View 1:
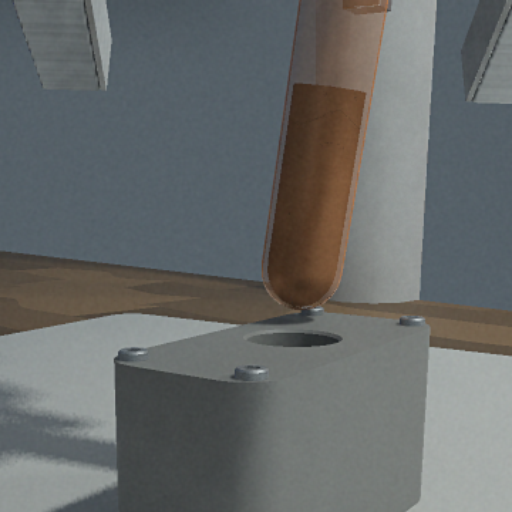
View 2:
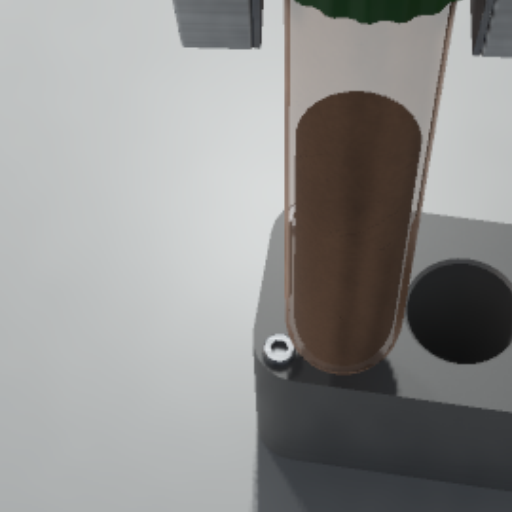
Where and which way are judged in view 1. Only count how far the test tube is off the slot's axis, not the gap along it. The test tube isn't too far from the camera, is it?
Yes, it is.

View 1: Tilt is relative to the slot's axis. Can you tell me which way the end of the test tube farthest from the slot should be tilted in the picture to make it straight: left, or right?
Left

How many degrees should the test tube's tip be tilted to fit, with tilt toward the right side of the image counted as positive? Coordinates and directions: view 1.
8°

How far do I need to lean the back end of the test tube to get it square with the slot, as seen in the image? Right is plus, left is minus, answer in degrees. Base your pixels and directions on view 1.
-8°

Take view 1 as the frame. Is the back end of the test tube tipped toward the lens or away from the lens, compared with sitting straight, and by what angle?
Toward the lens, 3°

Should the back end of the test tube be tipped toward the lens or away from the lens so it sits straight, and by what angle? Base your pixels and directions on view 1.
Away from the lens, 3°
